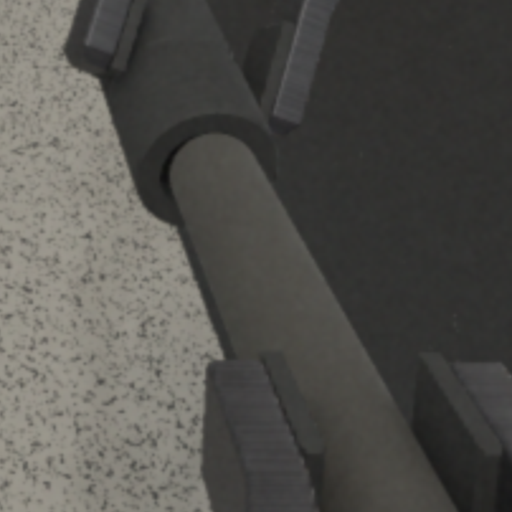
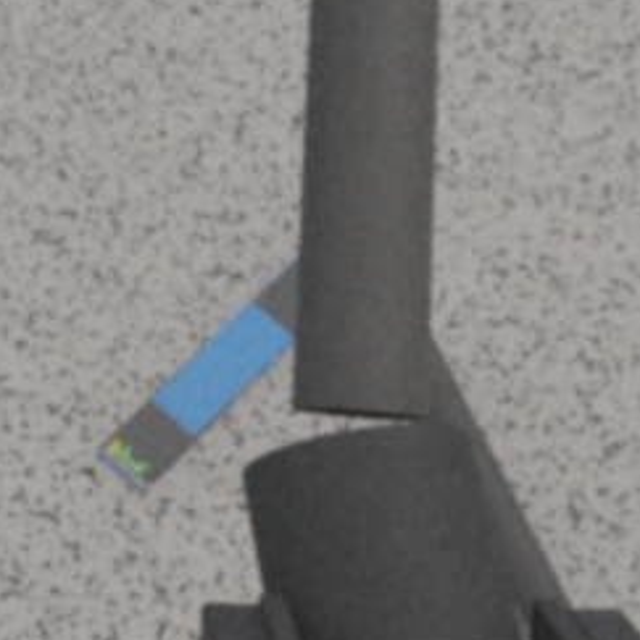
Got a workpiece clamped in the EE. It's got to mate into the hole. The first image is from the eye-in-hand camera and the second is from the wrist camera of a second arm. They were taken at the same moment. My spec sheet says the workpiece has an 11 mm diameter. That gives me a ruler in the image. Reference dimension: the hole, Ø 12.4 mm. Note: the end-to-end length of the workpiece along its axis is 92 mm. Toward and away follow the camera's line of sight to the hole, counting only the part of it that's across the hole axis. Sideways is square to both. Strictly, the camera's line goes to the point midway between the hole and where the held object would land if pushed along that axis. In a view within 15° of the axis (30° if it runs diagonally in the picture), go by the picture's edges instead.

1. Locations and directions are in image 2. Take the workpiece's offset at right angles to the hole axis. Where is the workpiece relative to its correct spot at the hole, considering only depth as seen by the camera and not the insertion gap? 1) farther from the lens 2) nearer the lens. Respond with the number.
2

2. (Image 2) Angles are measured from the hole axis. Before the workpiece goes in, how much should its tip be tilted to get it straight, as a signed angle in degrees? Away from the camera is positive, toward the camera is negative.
-9°

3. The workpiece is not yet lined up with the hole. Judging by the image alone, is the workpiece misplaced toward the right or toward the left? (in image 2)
Toward the right

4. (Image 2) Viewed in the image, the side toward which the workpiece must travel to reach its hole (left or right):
Left

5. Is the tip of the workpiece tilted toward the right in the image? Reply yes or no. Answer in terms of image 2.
no

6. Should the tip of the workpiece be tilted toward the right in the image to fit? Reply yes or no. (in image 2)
yes
